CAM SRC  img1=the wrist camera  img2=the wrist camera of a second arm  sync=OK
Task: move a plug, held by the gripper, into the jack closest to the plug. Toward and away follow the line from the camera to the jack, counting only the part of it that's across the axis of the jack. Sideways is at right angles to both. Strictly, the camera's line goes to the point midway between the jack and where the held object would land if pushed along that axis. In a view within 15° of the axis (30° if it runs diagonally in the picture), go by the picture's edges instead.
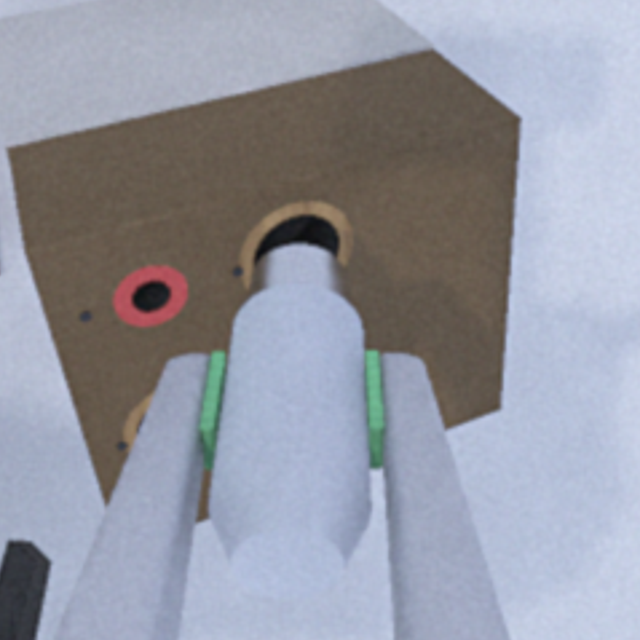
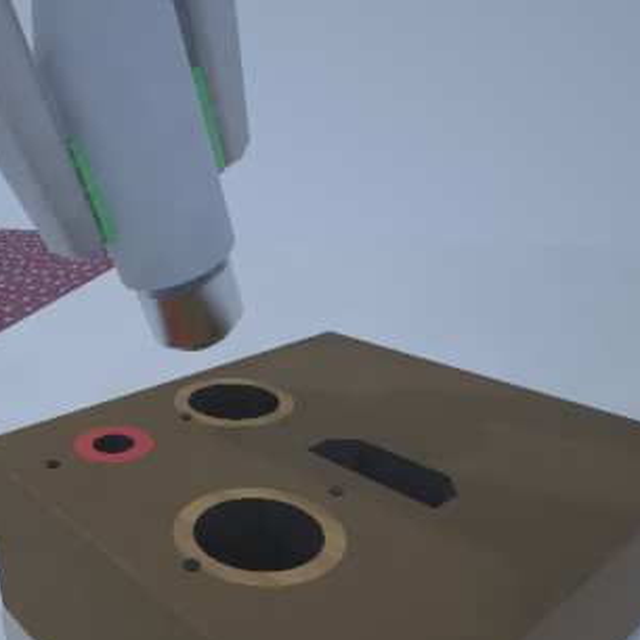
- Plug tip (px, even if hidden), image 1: (300,276)
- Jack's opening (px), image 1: (297,253)
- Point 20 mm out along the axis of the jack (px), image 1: (340,324)
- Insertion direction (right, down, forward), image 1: [-0.37, -0.48, 0.79]
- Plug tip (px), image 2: (201,332)
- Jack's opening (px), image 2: (233,400)
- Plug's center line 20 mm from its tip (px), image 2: (164,220)
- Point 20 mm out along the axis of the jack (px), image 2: (238,287)
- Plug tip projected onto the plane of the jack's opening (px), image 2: (200,397)
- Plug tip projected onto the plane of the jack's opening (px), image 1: (276,236)
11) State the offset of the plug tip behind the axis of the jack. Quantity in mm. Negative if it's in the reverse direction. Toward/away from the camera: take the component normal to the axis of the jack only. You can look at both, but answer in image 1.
-5.9
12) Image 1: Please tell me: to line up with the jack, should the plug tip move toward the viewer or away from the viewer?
Away
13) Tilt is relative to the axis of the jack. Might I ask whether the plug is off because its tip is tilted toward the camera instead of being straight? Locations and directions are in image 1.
No
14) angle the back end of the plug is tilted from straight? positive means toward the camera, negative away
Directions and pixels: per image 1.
+10°
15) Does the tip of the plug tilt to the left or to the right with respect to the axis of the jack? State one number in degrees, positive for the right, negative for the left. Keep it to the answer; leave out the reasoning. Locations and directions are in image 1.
20
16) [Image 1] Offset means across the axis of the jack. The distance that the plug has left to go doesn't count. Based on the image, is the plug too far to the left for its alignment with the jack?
Yes
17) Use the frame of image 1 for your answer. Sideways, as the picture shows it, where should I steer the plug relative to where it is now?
Further right
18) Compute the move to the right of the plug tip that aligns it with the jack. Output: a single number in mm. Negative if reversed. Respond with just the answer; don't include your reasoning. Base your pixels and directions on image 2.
5.9
